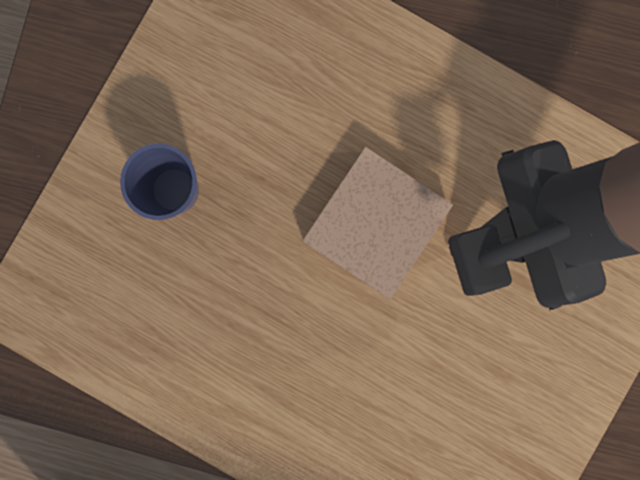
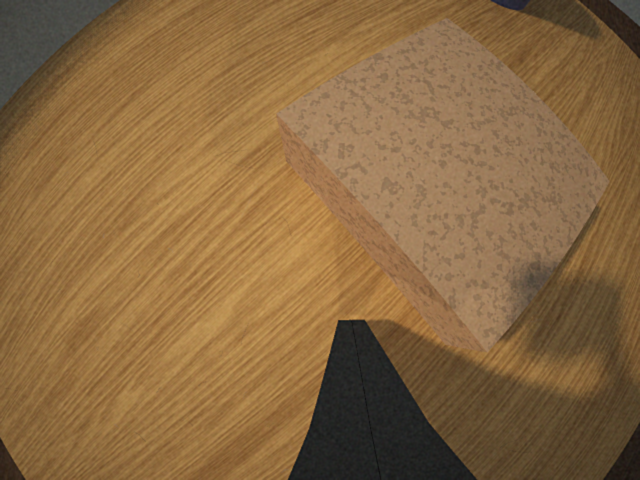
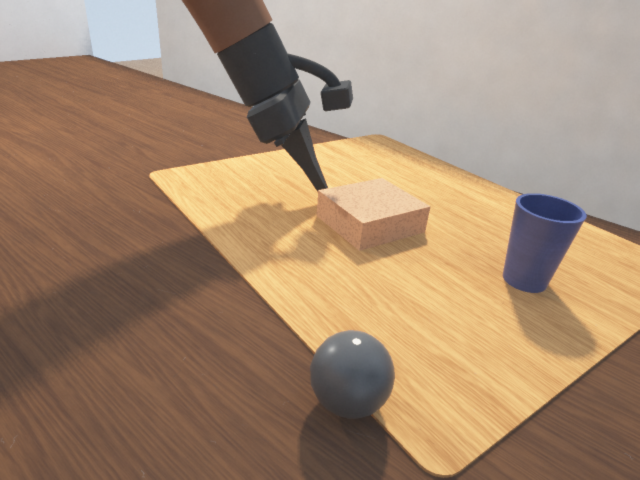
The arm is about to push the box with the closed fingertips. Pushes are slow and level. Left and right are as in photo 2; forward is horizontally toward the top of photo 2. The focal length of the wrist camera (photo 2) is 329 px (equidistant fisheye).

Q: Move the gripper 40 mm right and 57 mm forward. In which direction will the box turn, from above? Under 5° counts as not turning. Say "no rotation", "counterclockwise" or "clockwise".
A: no rotation

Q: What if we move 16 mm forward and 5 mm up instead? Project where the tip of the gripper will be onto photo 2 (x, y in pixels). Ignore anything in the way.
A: [351, 282]

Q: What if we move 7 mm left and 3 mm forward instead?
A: [329, 322]

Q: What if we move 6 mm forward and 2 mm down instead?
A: [349, 314]

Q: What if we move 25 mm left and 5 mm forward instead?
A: [276, 316]

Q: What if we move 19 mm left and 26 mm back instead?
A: [295, 402]
